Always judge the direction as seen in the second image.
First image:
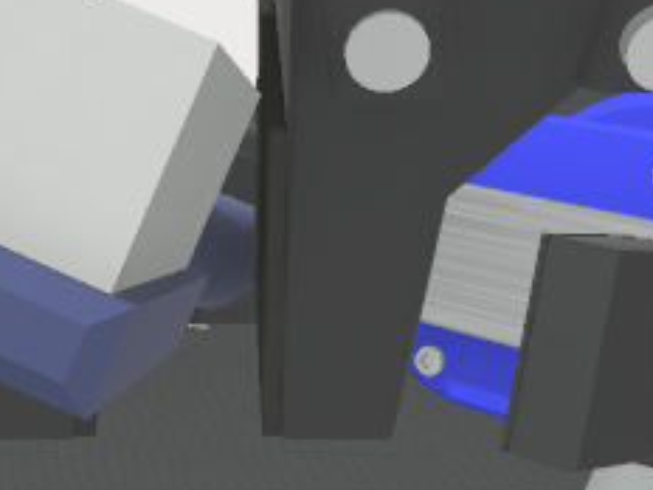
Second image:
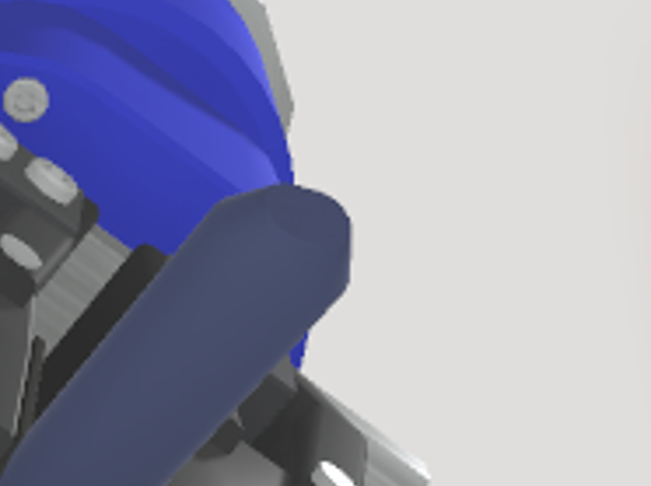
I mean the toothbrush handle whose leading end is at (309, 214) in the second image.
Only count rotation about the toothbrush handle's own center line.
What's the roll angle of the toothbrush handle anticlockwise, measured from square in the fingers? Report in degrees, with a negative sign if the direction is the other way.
+24
